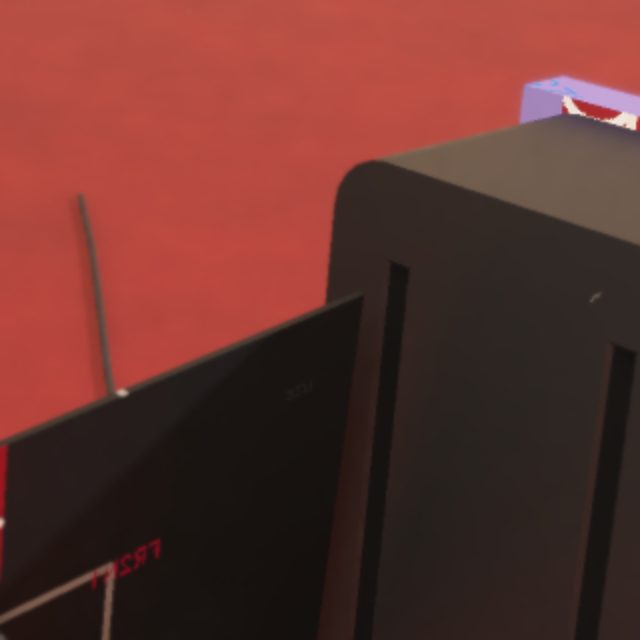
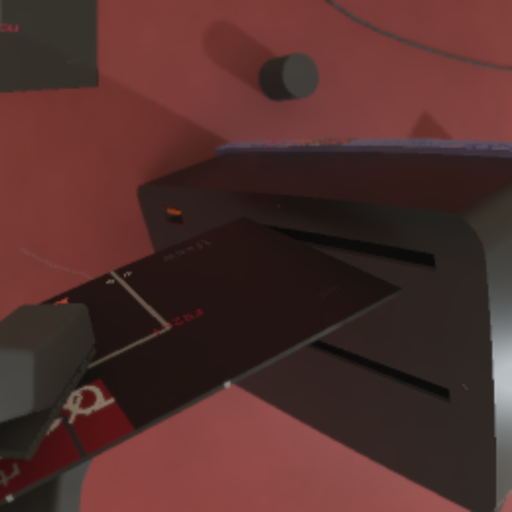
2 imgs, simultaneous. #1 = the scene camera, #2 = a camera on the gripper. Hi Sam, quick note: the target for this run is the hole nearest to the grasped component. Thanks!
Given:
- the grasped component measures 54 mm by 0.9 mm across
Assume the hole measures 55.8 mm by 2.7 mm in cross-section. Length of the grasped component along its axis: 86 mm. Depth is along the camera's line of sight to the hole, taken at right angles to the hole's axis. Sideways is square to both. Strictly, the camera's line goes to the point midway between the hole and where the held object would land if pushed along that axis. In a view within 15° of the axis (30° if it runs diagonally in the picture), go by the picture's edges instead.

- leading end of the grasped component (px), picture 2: (310, 247)
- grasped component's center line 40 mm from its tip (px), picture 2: (134, 327)
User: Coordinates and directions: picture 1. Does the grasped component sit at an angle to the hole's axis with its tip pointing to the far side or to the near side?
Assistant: near side
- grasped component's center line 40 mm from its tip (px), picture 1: (71, 627)
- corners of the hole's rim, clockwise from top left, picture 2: (254, 224), (432, 255), (433, 268), (257, 234)
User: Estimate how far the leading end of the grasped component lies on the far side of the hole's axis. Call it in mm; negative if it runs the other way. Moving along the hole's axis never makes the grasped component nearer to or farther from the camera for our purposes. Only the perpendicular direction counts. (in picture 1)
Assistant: 1
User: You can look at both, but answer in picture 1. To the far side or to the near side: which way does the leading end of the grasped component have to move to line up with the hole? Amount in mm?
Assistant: near side, 1 mm
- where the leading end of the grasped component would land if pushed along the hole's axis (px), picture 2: (330, 237)
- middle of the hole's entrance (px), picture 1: (374, 491)
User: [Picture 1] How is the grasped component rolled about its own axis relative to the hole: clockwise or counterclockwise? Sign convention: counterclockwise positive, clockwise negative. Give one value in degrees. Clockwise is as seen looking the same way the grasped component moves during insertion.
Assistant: -7
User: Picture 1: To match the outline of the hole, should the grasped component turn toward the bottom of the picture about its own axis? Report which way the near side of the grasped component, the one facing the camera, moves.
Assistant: no
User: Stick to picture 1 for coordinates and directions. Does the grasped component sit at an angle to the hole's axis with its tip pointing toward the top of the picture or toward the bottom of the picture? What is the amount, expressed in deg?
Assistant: up, 4°
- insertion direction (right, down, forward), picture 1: [0.76, -0.16, 0.64]
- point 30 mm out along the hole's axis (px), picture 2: (214, 301)
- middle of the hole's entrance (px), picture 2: (329, 242)
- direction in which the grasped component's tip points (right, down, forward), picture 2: [0.79, -0.41, 0.46]
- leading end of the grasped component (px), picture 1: (334, 495)
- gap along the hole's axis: 6 mm
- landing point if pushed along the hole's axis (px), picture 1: (367, 483)
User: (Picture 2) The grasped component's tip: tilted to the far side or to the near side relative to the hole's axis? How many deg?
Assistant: near side, 5°
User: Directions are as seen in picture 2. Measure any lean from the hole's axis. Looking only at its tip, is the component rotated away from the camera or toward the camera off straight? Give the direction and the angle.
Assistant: Toward the camera, 5°
